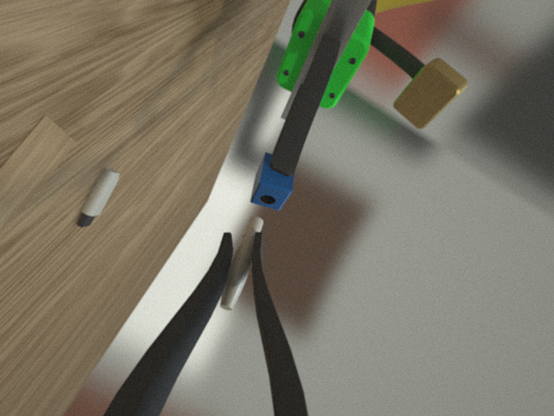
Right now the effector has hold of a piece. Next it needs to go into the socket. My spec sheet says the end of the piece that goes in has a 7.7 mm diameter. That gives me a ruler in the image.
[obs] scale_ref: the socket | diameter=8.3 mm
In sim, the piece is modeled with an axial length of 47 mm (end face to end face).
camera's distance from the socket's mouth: 16.1 cm
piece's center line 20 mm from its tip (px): (244, 253)
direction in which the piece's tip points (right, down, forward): [0.24, -0.79, 0.56]
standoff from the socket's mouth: 15 mm
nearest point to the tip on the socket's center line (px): (263, 222)
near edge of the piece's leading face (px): (257, 216)
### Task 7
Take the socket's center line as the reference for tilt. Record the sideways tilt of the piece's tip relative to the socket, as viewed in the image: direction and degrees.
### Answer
Right, 8°
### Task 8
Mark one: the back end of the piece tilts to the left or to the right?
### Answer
left
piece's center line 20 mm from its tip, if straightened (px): (249, 255)
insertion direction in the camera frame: [0.12, -0.84, 0.53]
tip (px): (256, 220)
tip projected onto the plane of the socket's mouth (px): (260, 197)
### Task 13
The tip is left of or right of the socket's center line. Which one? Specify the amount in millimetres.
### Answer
4 mm left
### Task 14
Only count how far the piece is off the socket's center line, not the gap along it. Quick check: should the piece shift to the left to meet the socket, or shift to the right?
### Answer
It should shift to the right.
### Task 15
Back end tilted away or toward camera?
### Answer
toward
